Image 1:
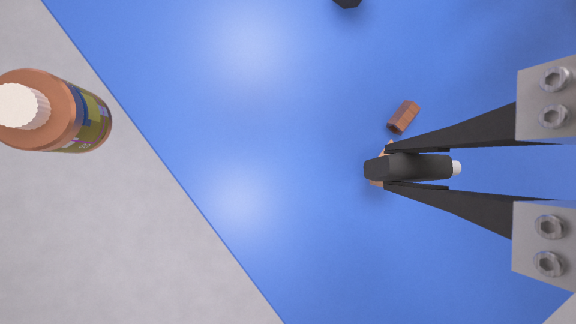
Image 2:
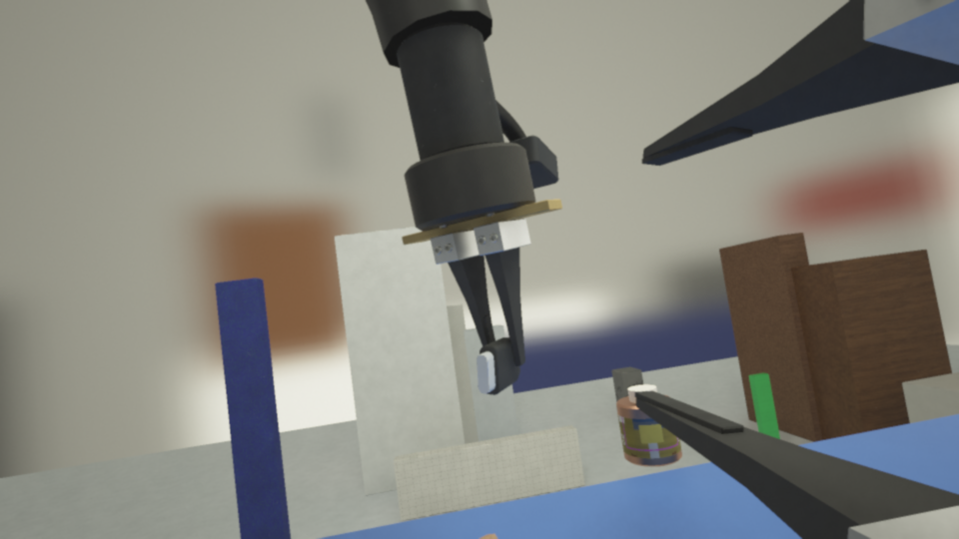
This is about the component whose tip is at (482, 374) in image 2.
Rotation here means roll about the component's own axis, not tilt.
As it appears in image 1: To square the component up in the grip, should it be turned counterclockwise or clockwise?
Clockwise
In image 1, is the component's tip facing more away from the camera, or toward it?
Away
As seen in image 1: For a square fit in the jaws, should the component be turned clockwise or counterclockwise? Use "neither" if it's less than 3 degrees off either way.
Clockwise
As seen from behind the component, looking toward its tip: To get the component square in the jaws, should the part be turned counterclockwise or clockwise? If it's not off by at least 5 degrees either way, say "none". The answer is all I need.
Clockwise
